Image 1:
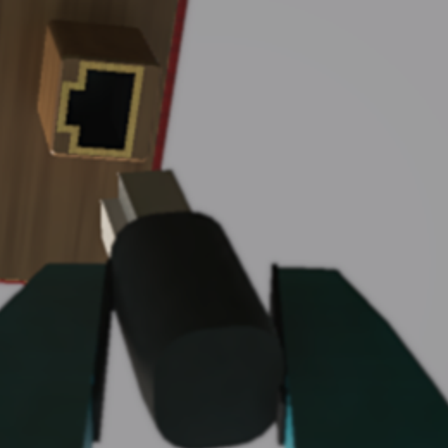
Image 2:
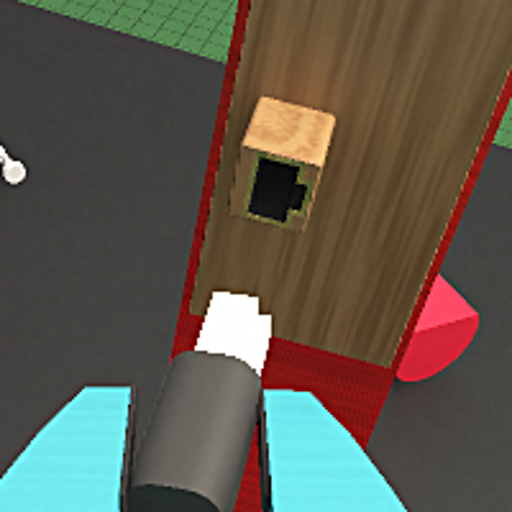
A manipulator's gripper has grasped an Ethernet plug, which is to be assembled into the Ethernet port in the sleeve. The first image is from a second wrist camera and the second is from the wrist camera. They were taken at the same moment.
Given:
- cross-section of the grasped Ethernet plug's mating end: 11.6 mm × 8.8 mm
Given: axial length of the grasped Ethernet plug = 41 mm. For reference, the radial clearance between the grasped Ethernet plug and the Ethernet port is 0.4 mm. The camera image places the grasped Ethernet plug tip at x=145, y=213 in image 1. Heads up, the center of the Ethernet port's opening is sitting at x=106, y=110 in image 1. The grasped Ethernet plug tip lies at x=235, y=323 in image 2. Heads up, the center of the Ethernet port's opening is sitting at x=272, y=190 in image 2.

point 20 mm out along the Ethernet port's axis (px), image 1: x=127, y=162
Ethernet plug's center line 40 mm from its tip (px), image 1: x=217, y=386
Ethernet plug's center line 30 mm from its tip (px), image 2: x=191, y=462
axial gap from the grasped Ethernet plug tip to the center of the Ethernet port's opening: 38 mm
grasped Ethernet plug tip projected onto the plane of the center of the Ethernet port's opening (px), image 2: x=276, y=193
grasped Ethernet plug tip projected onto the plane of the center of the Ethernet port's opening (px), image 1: x=101, y=107
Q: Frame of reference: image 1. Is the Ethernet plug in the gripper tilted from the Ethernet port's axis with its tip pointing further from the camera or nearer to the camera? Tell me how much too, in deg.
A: 0.0 degrees
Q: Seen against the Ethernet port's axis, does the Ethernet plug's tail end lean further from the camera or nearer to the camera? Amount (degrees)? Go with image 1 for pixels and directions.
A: 0.0 degrees
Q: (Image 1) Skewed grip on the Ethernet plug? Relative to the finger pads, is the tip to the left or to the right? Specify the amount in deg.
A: left, 12.2 degrees
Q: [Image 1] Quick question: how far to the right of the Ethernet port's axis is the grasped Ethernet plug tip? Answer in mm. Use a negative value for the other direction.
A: 0
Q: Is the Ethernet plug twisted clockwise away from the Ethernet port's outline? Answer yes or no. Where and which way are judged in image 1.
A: No
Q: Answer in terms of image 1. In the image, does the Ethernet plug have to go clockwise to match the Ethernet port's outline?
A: Yes.
